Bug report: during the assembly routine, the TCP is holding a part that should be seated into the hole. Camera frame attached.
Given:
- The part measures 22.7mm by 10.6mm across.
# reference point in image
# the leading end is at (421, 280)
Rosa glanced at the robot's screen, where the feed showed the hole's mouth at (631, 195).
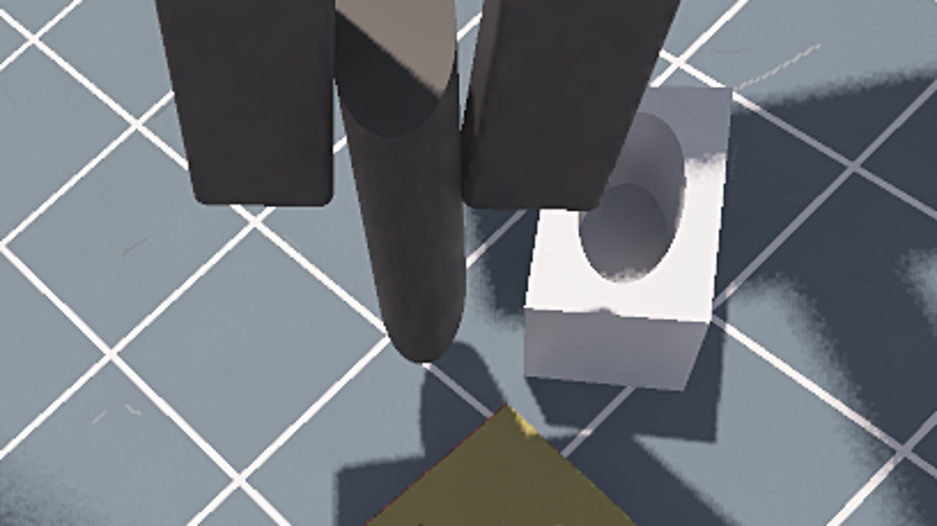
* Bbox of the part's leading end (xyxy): [377, 203, 466, 363]
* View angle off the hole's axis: 38.3°
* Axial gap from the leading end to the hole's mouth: 2.4 mm
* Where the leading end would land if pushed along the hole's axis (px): (423, 292)
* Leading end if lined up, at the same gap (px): (633, 182)
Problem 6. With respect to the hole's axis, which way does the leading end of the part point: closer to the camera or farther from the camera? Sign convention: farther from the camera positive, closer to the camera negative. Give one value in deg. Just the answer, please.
-1.4
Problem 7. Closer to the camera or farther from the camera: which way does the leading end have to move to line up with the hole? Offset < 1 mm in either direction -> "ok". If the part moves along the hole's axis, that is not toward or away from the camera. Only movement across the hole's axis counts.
Farther
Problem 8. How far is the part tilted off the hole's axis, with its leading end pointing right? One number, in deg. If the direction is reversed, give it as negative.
-1.2
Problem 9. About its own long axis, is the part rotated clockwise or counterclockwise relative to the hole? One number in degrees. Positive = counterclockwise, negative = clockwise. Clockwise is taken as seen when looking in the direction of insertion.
11.2
